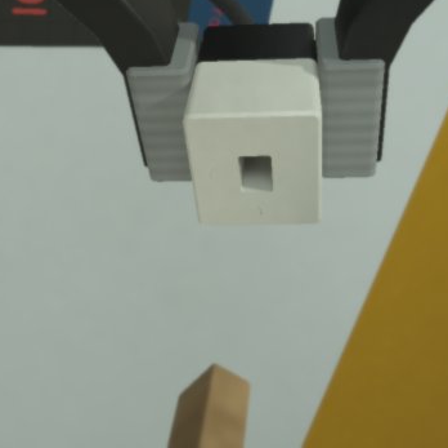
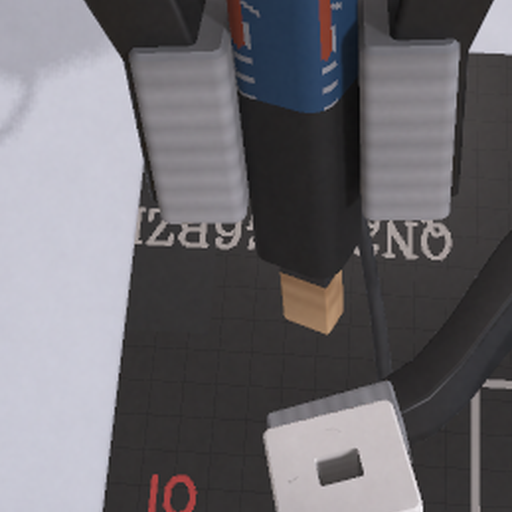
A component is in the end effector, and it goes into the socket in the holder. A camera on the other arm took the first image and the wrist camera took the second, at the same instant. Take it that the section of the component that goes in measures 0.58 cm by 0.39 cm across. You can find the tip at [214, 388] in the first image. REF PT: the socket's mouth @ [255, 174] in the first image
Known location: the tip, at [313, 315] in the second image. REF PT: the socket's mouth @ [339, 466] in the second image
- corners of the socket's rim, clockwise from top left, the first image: [237, 156], [271, 155], [273, 192], [241, 192]
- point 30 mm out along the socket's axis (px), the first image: [242, 399]
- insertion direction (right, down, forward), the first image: [0.03, -0.58, 0.82]
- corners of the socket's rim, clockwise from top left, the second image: [314, 458], [357, 447], [364, 475], [320, 486]
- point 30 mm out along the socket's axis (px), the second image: [307, 332]
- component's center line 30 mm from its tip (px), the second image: [299, 101]
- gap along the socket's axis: 29.6 mm
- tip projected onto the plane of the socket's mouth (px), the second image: [343, 448]
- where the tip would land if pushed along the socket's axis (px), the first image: [236, 168]

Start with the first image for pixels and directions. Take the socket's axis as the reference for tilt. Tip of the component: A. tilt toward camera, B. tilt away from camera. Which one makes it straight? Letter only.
A

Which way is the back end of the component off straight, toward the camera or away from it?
Toward the camera, by 5°.

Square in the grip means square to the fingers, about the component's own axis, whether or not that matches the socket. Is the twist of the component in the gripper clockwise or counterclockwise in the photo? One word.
clockwise

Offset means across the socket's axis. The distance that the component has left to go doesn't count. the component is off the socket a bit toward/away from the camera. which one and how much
toward, 0.8 mm

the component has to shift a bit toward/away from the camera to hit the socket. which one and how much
away, 0.8 mm

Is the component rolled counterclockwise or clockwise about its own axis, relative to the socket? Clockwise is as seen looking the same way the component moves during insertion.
clockwise

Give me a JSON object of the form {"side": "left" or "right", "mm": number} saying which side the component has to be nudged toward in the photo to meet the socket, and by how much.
{"side": "right", "mm": 2.5}

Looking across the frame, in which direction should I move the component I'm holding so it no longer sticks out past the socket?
To the right.

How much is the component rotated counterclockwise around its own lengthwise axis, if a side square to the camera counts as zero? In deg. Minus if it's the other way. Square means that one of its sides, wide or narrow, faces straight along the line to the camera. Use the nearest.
-27
